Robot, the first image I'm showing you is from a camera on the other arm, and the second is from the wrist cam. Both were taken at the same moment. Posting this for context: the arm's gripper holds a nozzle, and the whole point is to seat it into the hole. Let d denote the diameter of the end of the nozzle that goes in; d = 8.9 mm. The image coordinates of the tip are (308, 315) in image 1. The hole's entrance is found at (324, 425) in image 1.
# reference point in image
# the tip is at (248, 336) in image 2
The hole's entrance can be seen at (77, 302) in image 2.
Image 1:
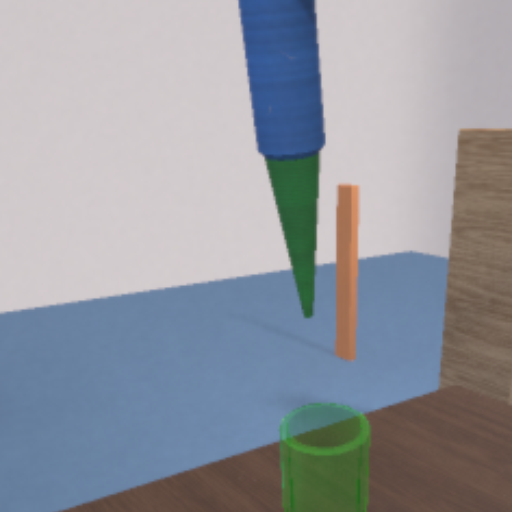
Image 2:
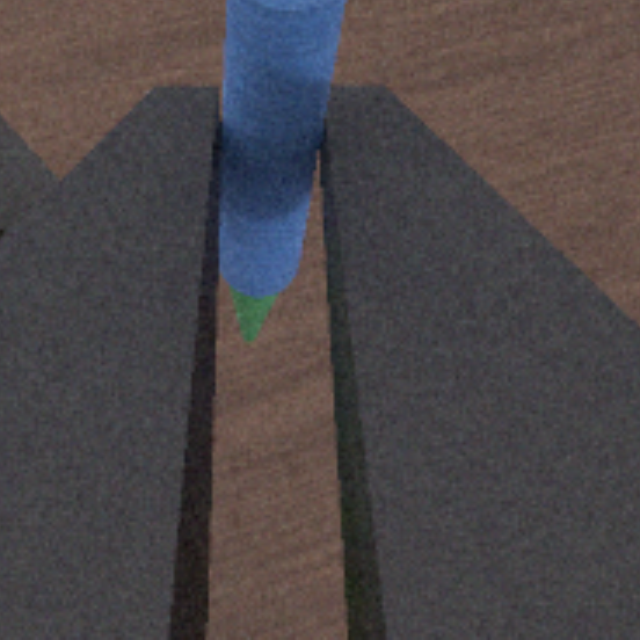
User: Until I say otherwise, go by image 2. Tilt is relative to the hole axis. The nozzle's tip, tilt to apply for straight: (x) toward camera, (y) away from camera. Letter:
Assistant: y

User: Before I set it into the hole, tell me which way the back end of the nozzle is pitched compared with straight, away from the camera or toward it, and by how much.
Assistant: Away from the camera by 4°

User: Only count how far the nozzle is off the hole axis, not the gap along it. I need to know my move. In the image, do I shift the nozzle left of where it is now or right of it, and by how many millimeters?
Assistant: Left of it, 25 mm

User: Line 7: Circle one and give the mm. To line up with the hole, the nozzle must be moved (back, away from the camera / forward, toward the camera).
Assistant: Back, away from the camera, 10 mm

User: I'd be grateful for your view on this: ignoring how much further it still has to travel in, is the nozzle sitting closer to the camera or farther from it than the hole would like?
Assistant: closer

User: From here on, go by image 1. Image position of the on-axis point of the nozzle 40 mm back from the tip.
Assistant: (283, 67)

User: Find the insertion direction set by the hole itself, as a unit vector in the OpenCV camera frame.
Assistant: [0.02, 0.83, 0.56]

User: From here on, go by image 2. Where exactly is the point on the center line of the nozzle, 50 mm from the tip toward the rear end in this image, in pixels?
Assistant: (266, 175)

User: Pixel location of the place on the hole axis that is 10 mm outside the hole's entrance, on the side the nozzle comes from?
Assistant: (71, 280)

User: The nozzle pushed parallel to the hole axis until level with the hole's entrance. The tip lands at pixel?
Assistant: (247, 348)

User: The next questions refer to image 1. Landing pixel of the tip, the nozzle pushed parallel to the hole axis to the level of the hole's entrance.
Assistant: (309, 344)
